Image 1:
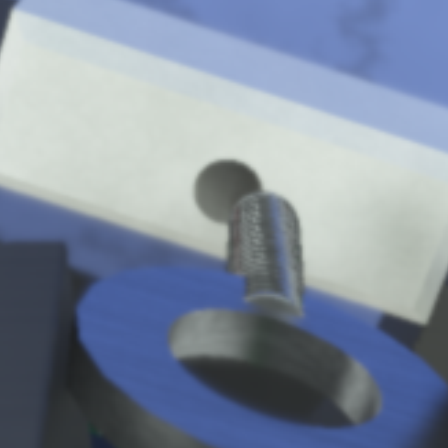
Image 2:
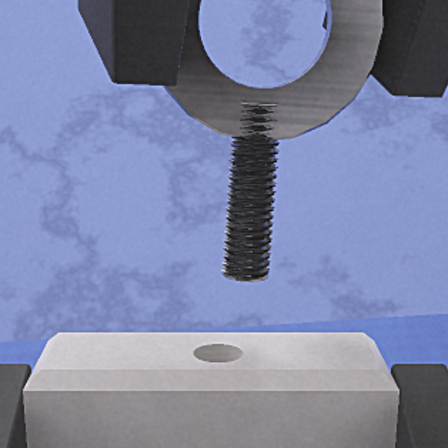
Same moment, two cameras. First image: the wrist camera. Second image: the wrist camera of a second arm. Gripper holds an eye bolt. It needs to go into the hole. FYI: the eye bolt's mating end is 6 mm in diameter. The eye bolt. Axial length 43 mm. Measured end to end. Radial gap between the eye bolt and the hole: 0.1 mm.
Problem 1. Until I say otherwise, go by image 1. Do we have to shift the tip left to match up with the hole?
Yes
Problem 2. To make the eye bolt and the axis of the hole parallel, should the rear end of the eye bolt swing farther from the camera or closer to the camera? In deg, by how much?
1 degree farther
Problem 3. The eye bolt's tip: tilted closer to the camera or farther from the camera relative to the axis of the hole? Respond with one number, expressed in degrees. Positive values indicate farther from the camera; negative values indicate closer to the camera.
1
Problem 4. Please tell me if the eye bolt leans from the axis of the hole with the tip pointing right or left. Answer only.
Left
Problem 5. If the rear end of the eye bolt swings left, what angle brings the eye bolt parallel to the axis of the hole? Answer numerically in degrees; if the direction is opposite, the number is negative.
4
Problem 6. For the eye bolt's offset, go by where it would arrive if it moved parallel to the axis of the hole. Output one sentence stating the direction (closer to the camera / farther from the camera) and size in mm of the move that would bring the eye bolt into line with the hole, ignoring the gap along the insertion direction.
Move it 1.4 mm farther from the camera.
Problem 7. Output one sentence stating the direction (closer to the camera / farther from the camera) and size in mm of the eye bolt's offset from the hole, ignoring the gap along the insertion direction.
The eye bolt is 1.4 mm closer to the camera.
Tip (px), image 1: [263, 223]
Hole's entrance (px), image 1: [228, 192]
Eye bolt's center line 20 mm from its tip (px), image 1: [265, 326]
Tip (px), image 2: [245, 276]
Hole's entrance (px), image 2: [218, 353]
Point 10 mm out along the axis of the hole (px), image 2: [218, 275]
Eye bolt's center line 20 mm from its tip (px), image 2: [257, 109]
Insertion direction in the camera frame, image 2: [0.00, 0.95, 0.31]
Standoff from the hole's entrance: 9.4 mm
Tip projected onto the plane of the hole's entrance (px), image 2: [244, 347]
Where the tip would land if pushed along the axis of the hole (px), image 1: [270, 184]
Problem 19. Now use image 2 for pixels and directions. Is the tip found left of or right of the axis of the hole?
Right
